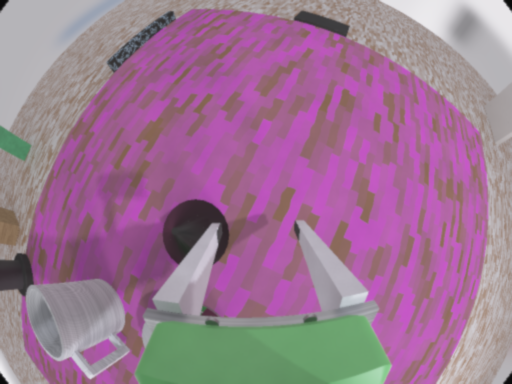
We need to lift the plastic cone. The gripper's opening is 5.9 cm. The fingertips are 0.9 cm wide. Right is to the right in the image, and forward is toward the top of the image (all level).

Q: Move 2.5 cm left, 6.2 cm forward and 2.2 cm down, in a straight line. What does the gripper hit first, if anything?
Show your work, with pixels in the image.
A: Path of the gripper's tip: (258, 227) to (233, 165)
Height above the table: 3.8 cm to 1.6 cm
Nothing is in the way.
Answer: Nothing

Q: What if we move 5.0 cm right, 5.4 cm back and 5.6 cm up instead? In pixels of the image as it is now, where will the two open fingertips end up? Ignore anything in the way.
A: (295, 318) and (387, 299)
